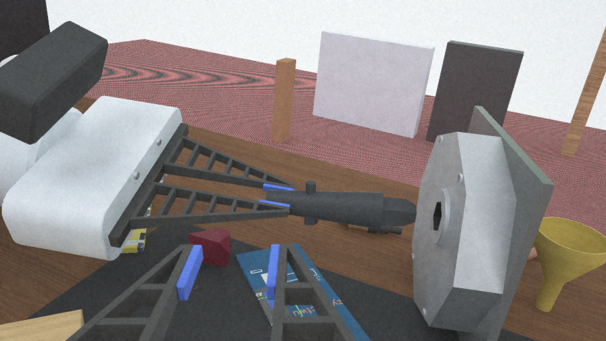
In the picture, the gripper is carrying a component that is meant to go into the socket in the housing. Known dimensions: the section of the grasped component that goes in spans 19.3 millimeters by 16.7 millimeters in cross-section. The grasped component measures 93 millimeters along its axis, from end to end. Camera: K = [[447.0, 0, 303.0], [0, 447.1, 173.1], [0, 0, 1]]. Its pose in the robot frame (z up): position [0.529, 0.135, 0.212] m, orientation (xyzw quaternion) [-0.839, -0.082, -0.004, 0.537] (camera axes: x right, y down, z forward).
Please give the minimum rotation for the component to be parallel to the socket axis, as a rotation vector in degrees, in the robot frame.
[0, 3, 0]
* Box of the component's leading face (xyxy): [412, 205, 416, 222]
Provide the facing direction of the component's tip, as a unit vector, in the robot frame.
[1.00, 0.04, 0.05]
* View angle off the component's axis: 79.7 degrees
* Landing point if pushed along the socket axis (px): (437, 216)
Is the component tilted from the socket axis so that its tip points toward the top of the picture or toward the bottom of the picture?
Up
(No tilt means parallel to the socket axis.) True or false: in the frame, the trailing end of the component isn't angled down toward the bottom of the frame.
False
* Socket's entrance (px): (437, 216)
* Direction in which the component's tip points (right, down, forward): [0.99, 0.09, -0.07]
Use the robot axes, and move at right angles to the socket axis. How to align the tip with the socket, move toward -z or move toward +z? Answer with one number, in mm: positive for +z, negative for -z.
1
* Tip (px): (414, 213)
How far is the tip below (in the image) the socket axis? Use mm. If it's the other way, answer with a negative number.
0
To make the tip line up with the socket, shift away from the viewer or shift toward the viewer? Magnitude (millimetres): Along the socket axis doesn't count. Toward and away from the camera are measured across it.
Unclear from this view: probably between 2 mm toward and 8 mm away. I'd look again from closer, or from another side.
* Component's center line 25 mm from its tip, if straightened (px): (374, 208)
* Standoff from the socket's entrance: 14 mm
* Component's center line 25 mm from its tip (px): (374, 210)
